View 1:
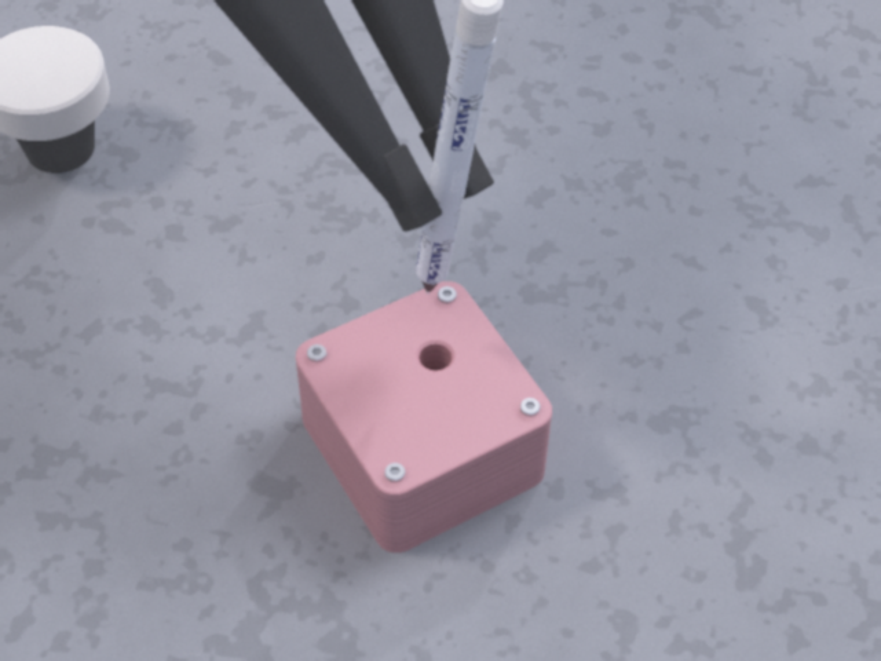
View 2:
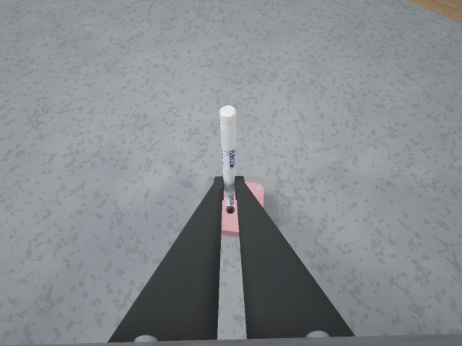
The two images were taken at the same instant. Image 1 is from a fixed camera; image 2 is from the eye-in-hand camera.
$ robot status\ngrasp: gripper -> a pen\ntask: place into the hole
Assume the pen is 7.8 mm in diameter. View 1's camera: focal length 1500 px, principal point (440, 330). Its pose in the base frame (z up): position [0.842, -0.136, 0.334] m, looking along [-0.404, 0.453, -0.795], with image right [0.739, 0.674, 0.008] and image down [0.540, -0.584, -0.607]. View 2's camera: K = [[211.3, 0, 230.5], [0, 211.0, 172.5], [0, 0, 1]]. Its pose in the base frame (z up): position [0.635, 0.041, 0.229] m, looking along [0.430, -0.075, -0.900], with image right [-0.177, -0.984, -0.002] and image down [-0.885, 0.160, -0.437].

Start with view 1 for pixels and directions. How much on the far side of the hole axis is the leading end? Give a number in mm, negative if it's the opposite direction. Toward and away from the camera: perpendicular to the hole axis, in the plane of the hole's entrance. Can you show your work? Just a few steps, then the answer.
View 1: leading end at (427, 293), hole at (435, 355)
View 2: leading end at (229, 207), hole at (230, 209)
Let g be the gap along the axis, d the offset away from view 1's camera, and s the offset to the right in view 1
s ≈ -2.0 mm
In view 1 it looks 15.1 mm out along the axis: 0.59 g + 0.81 d = 15.1
In view 2 it looks 1.6 mm out along the axis: 0.28 g - 0.75 d + 0.6 s = 1.6
Solving: g = 20.3 mm, d = 3.8 mm
Final answer: 3.8
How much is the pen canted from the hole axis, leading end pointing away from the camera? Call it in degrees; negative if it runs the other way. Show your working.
Leading end at (427, 293)
50 mm back along its center line: (450, 172)
If it were straight, that would be at (428, 149)
The difference has a component of 20.8 px nearer to the camera
At about 3.36 px/mm, that's 20.8 / 3.36 = 6.2 mm
Its upper end leans asin(6.2 / 50) = 7° that way, so its leading end points further from the camera
Final answer: 7
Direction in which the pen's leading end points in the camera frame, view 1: [-0.10, 0.50, 0.86]
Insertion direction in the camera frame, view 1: [-0.01, 0.61, 0.79]
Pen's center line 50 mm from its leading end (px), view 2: (229, 175)
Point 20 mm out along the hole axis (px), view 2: (230, 203)
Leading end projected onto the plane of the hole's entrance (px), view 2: (229, 213)
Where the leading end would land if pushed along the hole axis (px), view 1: (427, 343)
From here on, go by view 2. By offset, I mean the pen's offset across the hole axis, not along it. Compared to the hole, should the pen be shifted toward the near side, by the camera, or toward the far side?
Toward the far side, 4.2 mm.
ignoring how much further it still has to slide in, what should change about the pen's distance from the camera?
make it farther
